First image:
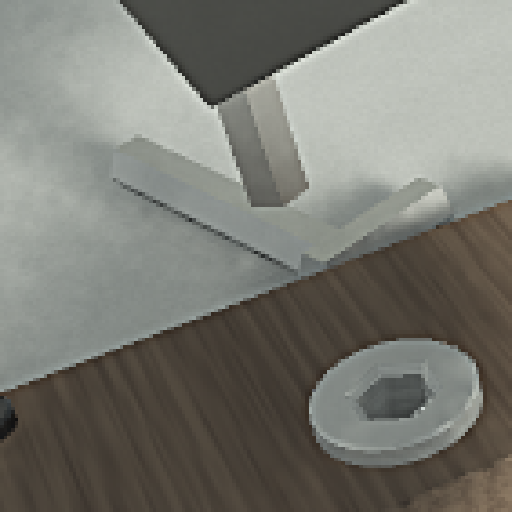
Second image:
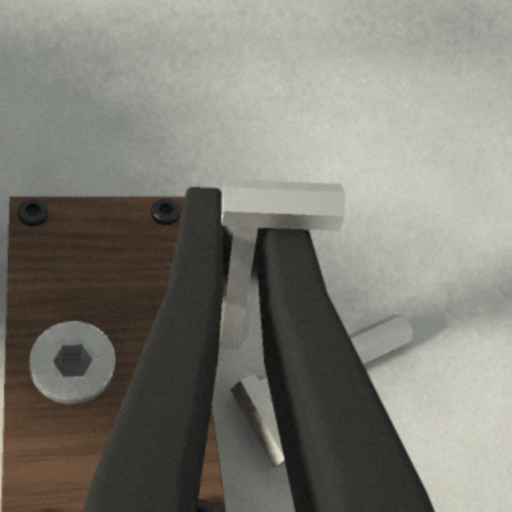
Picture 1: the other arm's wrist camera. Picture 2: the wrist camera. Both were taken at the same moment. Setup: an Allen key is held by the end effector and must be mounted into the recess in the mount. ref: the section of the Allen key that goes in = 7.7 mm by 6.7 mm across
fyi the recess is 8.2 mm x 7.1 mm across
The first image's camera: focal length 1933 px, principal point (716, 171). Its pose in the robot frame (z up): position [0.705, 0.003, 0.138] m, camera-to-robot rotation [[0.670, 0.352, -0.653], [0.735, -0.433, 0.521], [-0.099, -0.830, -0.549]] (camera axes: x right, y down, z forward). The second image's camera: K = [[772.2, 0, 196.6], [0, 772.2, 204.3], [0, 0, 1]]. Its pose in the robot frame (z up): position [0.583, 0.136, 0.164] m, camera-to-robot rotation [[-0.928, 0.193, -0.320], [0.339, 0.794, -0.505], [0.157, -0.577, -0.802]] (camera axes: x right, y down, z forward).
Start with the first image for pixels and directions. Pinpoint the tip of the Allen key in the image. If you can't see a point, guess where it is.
(277, 189)
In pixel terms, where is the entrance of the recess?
(393, 390)
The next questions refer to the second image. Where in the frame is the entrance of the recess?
(73, 358)
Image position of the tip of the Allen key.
(229, 335)
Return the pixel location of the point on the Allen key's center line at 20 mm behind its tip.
(236, 282)
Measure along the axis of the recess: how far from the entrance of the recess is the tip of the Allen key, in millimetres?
7.6 mm
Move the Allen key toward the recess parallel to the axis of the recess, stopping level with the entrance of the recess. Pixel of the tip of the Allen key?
(222, 351)
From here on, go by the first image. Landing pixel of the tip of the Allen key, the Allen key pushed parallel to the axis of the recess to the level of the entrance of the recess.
(292, 244)
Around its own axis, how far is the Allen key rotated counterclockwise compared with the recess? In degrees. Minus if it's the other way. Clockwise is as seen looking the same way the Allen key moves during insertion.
-9
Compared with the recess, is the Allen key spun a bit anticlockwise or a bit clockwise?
clockwise
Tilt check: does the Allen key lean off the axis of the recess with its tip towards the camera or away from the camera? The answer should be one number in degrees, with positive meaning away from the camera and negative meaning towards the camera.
7
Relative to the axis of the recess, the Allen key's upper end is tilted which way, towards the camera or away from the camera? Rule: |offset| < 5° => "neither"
towards
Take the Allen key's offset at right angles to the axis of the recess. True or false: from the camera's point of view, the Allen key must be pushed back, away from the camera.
False
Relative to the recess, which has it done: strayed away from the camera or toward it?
away
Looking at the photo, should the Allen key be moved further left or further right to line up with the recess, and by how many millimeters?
Further right, 6.4 mm
